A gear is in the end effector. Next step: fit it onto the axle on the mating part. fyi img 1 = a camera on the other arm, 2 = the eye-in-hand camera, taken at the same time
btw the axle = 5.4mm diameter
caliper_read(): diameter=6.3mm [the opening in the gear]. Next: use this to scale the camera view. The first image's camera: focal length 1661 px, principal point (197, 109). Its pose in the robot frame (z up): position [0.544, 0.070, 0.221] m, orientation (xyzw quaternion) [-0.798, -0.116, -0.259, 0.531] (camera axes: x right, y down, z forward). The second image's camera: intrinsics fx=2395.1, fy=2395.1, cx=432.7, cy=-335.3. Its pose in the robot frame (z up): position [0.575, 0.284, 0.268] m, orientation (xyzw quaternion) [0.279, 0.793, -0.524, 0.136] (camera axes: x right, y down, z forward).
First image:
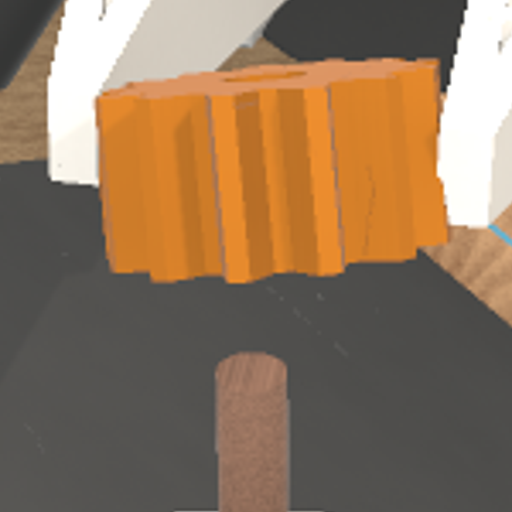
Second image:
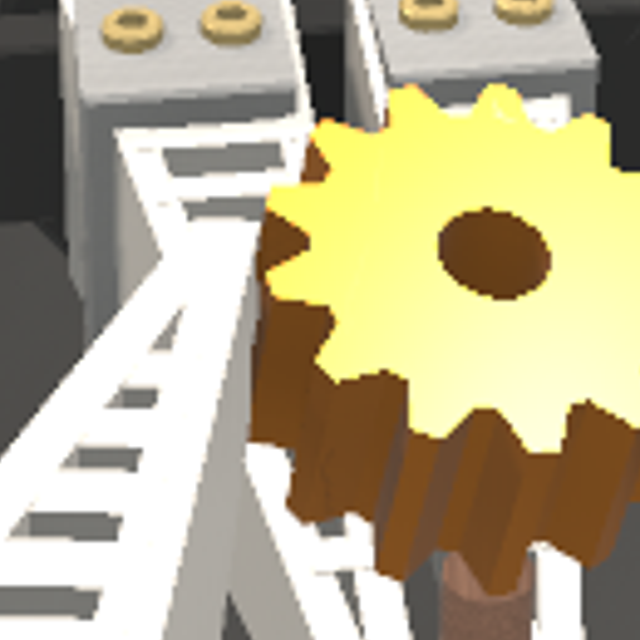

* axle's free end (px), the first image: (251, 372)
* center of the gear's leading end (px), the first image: (279, 245)
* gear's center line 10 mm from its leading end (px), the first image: (267, 108)
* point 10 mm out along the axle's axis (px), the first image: (250, 256)
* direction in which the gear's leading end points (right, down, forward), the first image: [0.09, 0.99, 0.09]
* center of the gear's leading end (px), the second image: (455, 396)
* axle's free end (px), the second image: (488, 571)
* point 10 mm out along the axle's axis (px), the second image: (494, 422)
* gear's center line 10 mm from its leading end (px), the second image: (487, 280)
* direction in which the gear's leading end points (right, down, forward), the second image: [-0.17, 0.80, 0.57]
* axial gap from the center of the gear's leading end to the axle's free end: 11 mm
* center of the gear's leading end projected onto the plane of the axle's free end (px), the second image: (449, 565)
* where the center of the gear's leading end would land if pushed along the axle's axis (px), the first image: (280, 378)
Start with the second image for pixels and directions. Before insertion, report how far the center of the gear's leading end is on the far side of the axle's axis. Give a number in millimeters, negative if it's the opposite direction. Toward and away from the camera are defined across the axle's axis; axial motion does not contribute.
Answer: 0
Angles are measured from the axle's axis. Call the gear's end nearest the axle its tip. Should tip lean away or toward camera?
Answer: toward
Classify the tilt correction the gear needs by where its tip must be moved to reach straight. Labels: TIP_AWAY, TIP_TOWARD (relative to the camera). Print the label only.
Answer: TIP_TOWARD
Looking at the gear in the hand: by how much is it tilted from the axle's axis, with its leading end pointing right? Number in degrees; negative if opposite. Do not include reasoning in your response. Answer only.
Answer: -9
